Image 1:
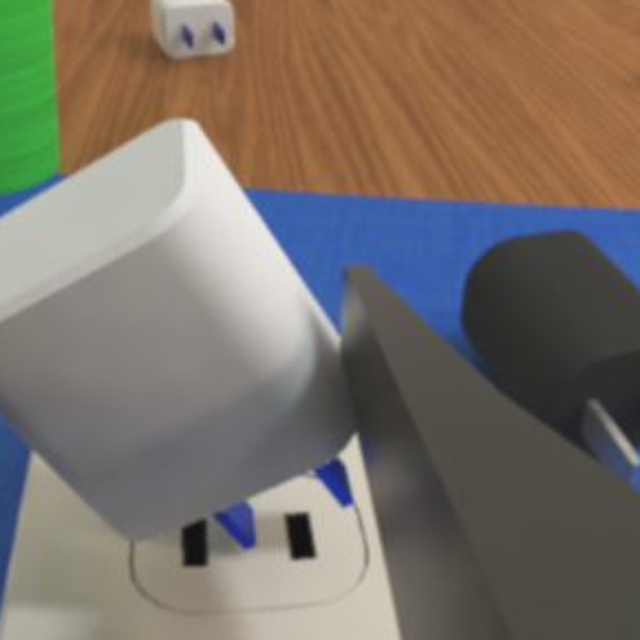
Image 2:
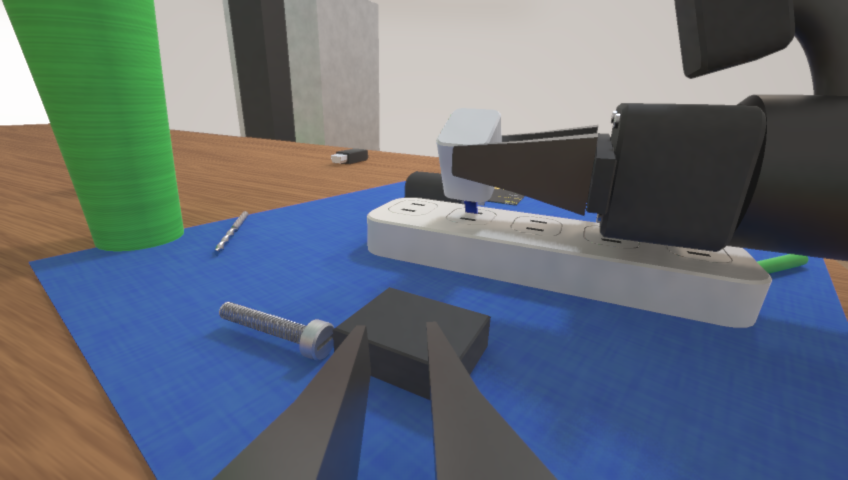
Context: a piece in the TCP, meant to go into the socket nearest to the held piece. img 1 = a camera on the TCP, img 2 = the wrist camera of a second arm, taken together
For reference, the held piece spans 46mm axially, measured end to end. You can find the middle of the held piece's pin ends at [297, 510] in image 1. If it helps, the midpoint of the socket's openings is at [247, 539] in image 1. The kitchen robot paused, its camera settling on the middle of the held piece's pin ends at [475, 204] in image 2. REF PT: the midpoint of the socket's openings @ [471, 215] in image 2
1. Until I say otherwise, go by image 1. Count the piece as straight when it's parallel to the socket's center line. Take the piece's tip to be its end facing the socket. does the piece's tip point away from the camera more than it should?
yes
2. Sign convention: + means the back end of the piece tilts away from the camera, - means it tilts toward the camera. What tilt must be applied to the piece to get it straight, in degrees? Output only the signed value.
+3
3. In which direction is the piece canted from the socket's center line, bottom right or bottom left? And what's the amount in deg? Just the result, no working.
29 degrees right
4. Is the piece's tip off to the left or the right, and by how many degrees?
The right, 29°
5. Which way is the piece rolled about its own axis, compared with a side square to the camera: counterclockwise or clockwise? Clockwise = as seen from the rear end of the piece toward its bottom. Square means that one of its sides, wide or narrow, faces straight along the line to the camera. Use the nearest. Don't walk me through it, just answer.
clockwise
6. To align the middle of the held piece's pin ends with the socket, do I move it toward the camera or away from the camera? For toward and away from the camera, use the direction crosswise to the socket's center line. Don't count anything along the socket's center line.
toward
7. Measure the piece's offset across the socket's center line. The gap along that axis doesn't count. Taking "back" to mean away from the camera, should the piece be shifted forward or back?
forward
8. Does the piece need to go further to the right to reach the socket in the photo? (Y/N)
N
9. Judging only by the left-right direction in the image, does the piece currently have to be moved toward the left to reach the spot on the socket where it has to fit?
Yes
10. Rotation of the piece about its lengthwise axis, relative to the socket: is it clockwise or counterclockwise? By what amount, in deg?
0 degrees
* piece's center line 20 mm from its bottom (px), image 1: [209, 405]
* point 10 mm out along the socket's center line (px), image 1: [246, 483]
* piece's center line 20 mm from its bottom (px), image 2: [472, 173]
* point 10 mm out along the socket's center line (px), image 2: [473, 196]
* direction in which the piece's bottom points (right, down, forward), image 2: [0.16, 0.66, 0.73]
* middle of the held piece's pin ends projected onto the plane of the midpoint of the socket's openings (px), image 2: [474, 212]
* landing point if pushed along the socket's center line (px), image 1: [297, 535]
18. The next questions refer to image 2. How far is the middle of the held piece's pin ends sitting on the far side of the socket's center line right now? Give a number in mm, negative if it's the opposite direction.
+6
